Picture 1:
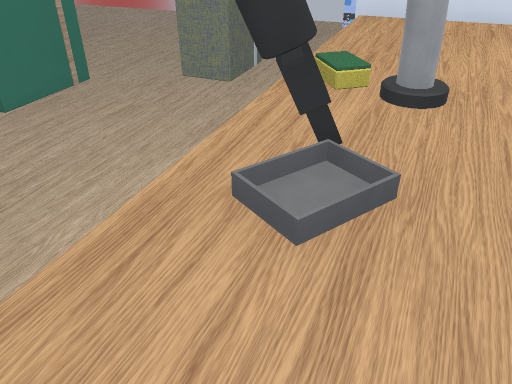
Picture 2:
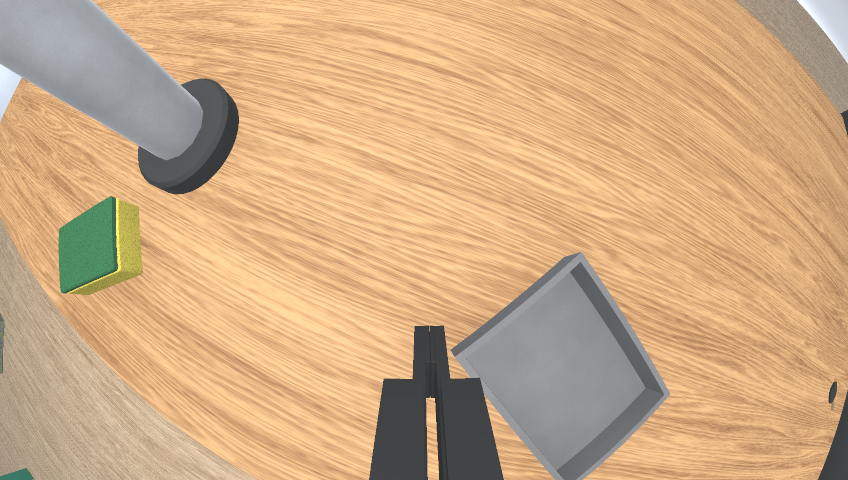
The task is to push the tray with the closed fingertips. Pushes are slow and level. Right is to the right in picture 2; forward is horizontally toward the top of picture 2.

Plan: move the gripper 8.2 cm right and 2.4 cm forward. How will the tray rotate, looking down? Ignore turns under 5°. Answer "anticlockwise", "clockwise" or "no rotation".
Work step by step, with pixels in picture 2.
The push goes from (428, 342) to (571, 295).
In picture 2, it goes mostly right.
The center of mass is at (568, 376).
The push's line passes above the center of mass.
Pushing right, above the center of mass, turns it clockwise.
Answer: clockwise
